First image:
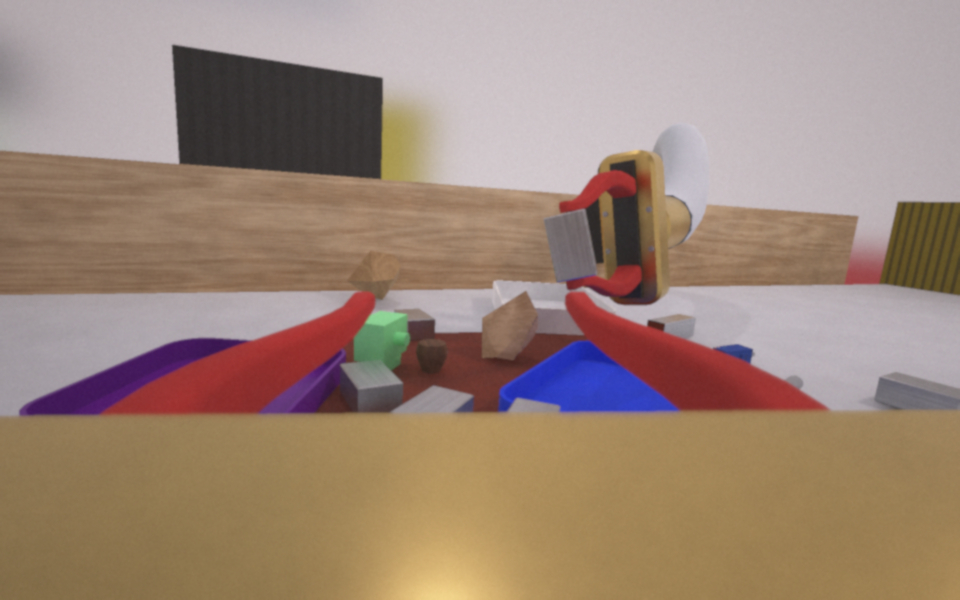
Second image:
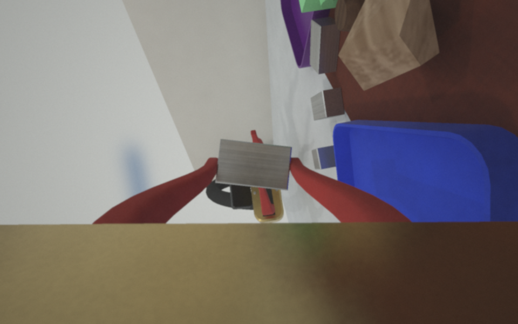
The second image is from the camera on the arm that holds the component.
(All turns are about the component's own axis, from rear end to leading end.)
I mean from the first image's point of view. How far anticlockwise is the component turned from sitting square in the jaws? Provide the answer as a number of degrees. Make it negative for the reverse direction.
6
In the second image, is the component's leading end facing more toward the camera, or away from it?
away
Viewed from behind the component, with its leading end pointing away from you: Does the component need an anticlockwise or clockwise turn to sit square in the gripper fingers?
anticlockwise
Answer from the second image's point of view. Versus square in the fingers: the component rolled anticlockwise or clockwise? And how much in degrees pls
clockwise, 6 deg
